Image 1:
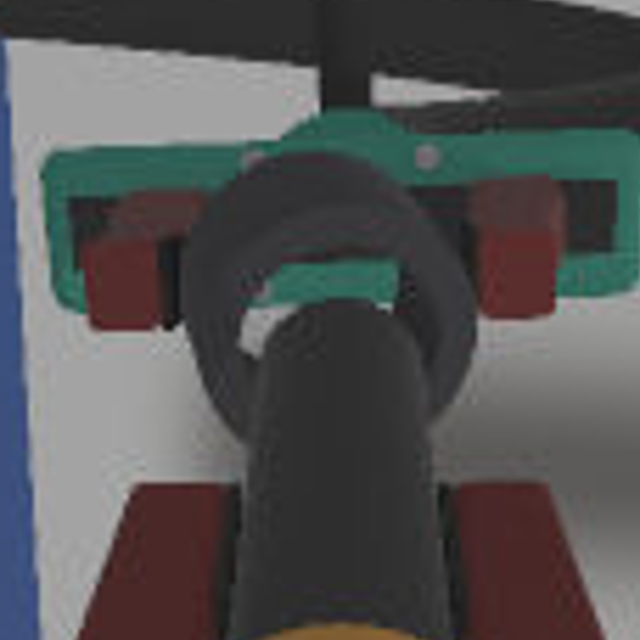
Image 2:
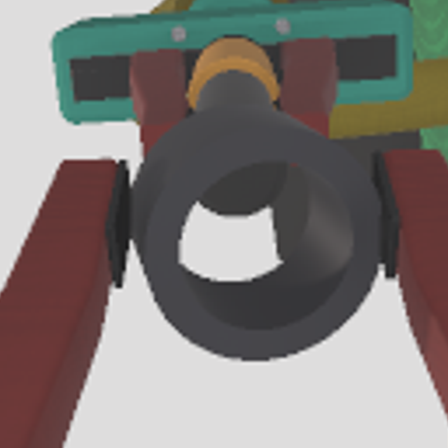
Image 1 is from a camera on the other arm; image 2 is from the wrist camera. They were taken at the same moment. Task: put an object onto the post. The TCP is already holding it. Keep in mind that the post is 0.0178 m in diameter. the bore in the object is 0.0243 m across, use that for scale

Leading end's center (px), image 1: x=341, y=344
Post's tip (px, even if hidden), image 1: x=340, y=365
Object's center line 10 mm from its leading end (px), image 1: x=323, y=310
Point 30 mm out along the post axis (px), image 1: x=339, y=260
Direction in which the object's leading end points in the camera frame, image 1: [0.24, 0.57, -0.79]
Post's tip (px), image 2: x=235, y=171
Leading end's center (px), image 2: x=236, y=209
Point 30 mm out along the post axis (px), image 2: x=236, y=228
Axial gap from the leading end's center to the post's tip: 1.2 cm
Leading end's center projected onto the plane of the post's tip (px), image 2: x=235, y=188
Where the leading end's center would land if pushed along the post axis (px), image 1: x=341, y=391
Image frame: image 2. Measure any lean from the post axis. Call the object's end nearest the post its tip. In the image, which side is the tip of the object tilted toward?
Left
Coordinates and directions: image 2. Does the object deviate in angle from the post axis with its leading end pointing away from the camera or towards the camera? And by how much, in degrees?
1° away
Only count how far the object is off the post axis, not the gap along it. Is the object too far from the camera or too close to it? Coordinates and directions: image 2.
Too far from the camera, by 3 mm.
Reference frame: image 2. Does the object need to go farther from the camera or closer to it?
Closer to the camera, by 3 mm.
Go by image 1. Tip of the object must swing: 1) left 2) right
1
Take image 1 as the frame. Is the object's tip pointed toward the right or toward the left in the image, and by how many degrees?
Toward the right, 13°
